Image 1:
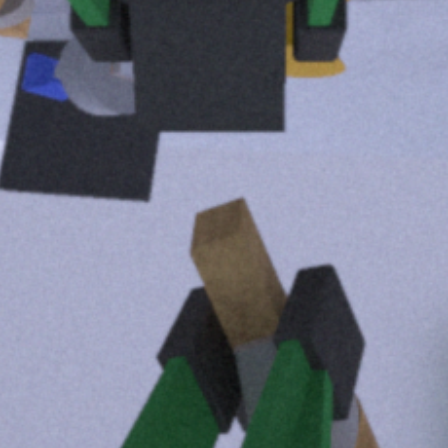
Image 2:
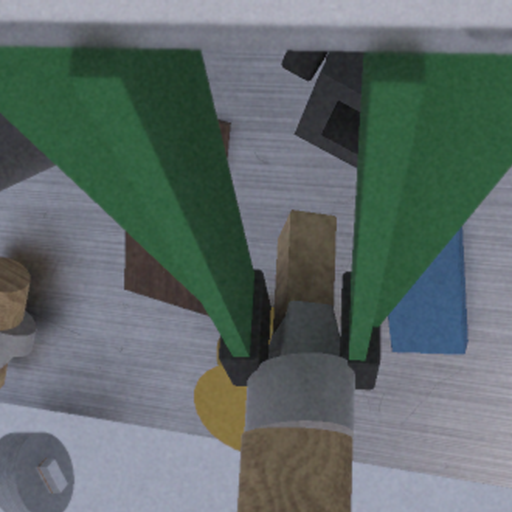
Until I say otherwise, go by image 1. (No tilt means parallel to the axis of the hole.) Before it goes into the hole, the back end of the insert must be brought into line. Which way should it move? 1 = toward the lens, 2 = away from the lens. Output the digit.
2

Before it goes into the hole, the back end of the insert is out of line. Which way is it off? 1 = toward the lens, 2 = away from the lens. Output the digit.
1

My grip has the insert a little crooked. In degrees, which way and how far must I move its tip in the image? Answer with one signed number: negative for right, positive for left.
-21.0°
